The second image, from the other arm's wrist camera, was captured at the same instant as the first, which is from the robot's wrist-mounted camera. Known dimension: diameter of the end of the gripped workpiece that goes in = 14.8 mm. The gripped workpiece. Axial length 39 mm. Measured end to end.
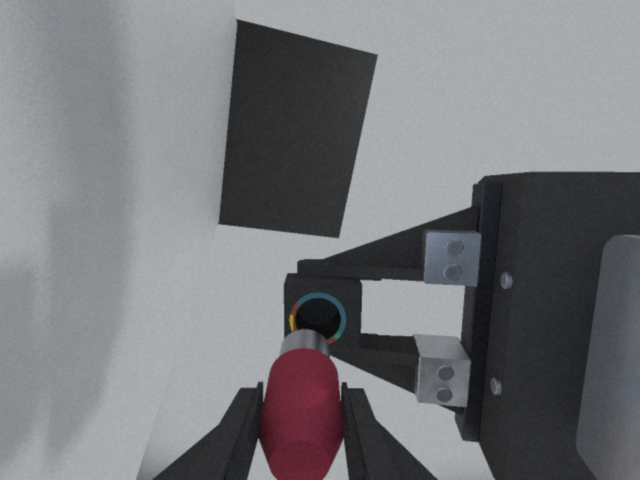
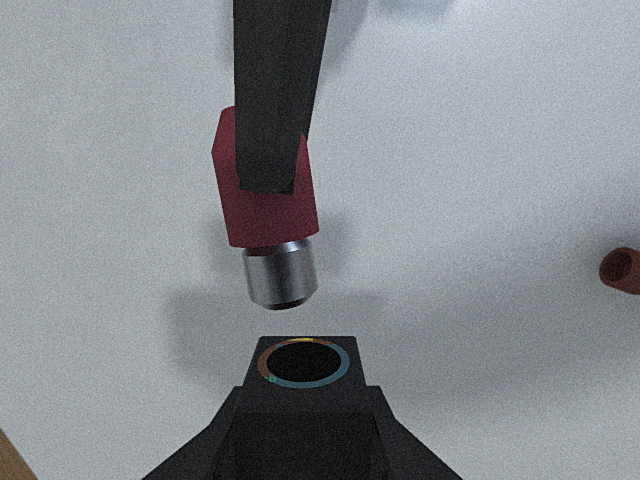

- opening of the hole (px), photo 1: [317, 319]
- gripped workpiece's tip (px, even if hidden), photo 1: [305, 346]
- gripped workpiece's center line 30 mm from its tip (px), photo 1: [301, 427]
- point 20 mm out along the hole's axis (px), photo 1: [318, 347]
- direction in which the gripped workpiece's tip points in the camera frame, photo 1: [-0.01, -0.29, 0.96]
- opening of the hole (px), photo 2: [304, 360]
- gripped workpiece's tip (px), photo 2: [285, 300]
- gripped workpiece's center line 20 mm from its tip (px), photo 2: [270, 207]
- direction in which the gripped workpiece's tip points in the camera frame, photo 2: [0.14, 0.97, 0.20]
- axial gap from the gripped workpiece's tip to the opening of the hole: 11.7 mm
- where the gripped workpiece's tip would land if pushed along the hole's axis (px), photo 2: [287, 350]
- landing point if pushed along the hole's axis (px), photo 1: [306, 330]
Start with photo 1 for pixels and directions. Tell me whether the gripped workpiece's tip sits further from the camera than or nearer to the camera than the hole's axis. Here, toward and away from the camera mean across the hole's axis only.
further
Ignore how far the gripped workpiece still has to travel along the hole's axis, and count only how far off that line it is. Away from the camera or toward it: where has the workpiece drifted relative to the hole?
Away from it
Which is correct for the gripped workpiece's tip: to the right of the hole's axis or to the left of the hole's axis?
left
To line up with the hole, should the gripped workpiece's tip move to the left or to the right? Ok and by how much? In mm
right, 3.9 mm
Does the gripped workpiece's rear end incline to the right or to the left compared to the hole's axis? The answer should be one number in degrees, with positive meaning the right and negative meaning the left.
0
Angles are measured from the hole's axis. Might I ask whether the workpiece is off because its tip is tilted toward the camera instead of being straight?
Yes
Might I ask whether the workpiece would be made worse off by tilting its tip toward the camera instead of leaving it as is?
Yes
